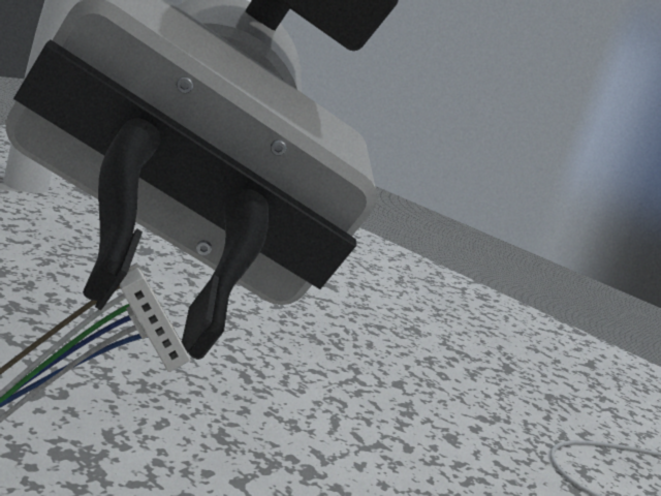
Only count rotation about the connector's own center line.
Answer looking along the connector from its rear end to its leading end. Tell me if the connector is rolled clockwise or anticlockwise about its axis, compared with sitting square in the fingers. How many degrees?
30 degrees anticlockwise
